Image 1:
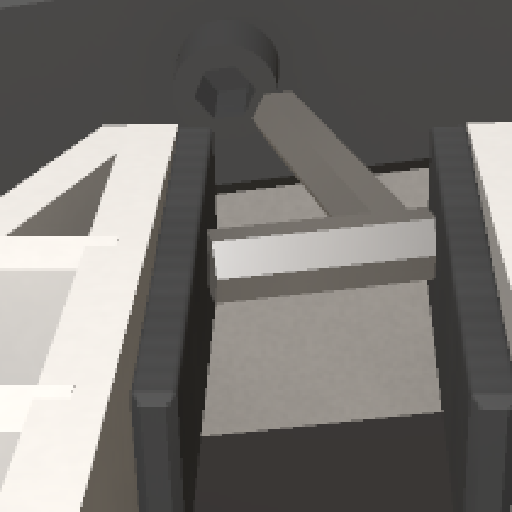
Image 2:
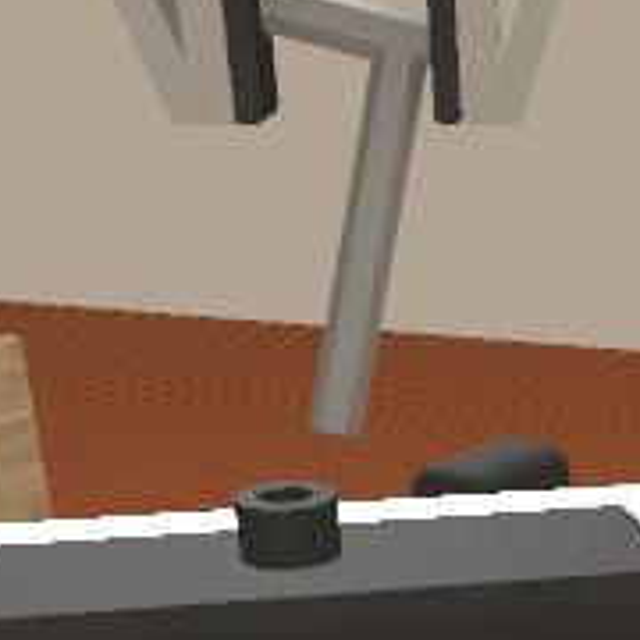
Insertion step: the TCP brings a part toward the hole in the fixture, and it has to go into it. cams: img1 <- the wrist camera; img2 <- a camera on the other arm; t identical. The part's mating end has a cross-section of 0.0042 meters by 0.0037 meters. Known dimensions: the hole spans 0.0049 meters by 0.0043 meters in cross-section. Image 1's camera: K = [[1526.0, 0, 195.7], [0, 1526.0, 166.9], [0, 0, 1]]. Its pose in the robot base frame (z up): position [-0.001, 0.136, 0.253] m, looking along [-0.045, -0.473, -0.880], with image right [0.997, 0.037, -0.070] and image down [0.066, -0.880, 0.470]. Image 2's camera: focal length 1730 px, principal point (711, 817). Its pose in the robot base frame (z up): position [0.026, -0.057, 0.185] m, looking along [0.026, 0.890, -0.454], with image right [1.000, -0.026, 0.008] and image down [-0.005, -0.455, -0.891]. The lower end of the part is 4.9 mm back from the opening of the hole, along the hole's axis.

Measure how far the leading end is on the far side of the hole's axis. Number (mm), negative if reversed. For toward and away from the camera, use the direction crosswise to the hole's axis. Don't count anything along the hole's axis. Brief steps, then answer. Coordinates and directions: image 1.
Image 1: leading end at (278, 115), hole at (224, 93)
Image 2: leading end at (334, 433), hole at (285, 495)
Let g be the gap along the axis, d the offset away from image 1's camera, and s the offset to the right in image 1
s ≈ 4.3 mm
In image 1 it looks 1.2 mm out along the axis: 0.43 g + 0.9 d - 0.04 s = 1.2
In image 2 it looks 4.7 mm out along the axis: 0.96 g - 0.27 d - 0.07 s = 4.7
Solving: g = 5.0 mm, d = -0.9 mm
Answer: -0.9
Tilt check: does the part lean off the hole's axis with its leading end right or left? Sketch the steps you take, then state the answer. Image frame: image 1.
Leading end at (278, 115)
30 mm back along its center line: (391, 241)
If it were straight, that would be at (266, 338)
The difference has a component of 113.4 px right
At about 17.13 px/mm, that's 113.4 / 17.13 = 6.6 mm
Its back end leans asin(6.6 / 30) = 13° that way, so its leading end points left
Answer: left
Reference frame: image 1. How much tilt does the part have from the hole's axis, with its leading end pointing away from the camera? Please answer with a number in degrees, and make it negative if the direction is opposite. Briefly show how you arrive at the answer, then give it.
Leading end at (278, 115)
30 mm back along its center line: (391, 241)
If it were straight, that would be at (266, 338)
The difference has a component of 93.6 px closer to the camera
At about 14.47 px/mm, that's 93.6 / 14.47 = 6.5 mm
Its back end leans asin(6.5 / 30) = 13° that way, so its leading end points farther from the camera
Answer: 13
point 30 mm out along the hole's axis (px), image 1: (199, 298)
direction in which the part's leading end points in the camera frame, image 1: [-0.17, -0.28, 0.95]
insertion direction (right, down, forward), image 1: [0.07, -0.47, 0.88]
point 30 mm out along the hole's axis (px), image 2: (243, 106)
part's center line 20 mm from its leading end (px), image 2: (378, 183)
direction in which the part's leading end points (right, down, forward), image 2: [-0.23, 0.94, 0.24]
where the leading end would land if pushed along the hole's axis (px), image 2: (339, 492)
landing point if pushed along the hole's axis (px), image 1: (279, 87)
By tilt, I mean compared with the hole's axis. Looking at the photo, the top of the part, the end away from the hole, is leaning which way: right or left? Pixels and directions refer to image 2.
right
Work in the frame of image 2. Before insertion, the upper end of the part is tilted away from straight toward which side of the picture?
Right
